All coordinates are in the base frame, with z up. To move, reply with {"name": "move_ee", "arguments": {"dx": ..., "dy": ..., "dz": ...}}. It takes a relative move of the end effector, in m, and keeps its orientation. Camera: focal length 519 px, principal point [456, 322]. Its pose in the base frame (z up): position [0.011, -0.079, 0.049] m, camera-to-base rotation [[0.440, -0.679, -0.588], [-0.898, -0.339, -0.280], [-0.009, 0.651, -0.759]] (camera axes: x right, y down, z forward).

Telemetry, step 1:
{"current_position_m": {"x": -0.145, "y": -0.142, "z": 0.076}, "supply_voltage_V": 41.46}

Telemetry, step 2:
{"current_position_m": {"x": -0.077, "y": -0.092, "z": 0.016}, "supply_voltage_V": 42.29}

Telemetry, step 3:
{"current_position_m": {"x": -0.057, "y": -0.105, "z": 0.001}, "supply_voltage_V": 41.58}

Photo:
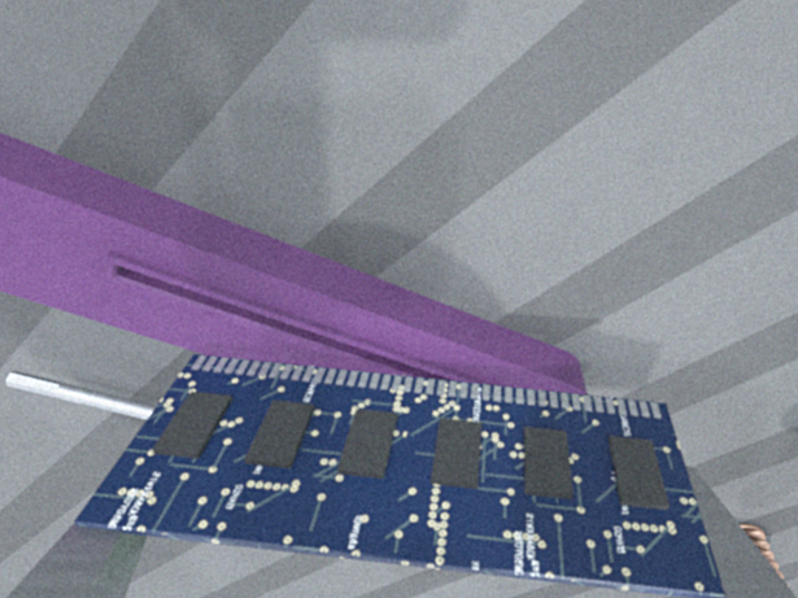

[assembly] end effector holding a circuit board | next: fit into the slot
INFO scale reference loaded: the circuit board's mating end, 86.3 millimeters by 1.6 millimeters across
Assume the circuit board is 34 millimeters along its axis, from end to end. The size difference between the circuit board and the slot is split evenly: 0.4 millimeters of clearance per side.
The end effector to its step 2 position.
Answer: {"name": "move_ee", "arguments": {"dx": -0.020, "dy": 0.013, "dz": 0.015}}
